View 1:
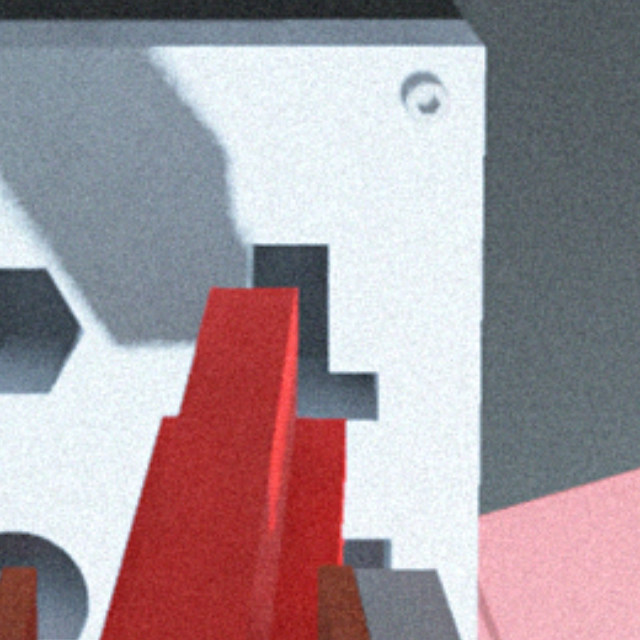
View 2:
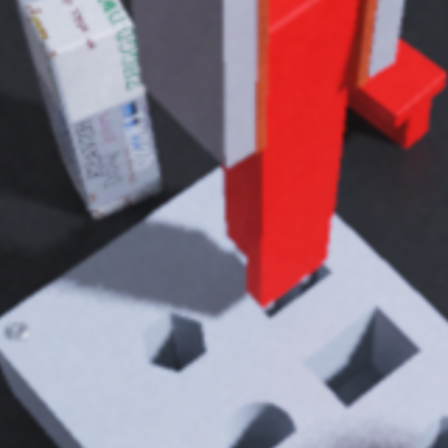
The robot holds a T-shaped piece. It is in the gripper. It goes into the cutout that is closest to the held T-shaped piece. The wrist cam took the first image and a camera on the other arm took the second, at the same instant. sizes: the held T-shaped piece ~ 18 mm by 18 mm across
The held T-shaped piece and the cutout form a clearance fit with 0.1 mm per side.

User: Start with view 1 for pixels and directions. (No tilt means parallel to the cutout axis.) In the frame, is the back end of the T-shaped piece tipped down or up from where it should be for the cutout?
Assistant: down

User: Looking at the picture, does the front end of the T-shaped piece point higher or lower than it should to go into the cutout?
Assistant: higher

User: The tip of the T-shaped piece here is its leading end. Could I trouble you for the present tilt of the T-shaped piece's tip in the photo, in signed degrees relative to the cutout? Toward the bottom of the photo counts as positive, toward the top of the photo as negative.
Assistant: -6°

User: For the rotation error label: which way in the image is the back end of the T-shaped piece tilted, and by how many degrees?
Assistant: Left, 2°

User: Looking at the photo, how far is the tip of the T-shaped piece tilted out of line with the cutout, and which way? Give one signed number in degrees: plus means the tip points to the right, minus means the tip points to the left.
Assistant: 2°

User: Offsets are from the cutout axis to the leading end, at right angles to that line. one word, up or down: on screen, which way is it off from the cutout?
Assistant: down

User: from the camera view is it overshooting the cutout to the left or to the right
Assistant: to the left
